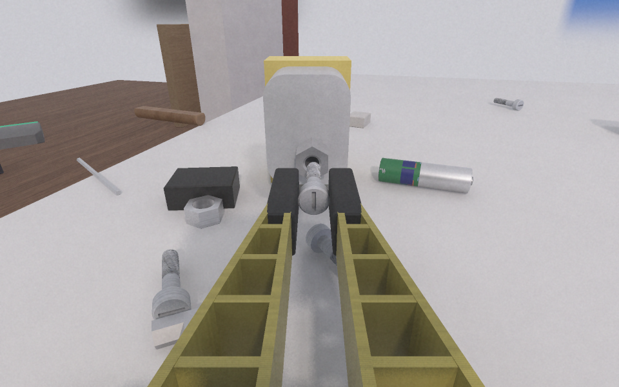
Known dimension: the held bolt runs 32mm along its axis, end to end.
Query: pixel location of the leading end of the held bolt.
(313, 168)
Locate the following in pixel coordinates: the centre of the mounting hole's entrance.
(312, 164)
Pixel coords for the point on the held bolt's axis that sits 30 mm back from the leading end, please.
(313, 199)
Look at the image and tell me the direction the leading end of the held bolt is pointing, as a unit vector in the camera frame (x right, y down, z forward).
[0.00, -0.44, 0.90]
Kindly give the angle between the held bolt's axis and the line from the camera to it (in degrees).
22°
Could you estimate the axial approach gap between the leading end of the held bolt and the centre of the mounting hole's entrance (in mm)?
4.7 mm
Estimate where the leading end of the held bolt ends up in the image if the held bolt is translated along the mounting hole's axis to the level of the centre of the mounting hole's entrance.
(313, 164)
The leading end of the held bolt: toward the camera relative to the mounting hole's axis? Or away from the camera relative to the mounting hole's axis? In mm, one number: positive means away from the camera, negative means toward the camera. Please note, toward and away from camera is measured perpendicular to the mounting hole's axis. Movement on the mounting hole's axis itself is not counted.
0.0
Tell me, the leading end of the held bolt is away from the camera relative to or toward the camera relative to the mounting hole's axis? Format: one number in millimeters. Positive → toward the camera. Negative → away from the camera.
0.0
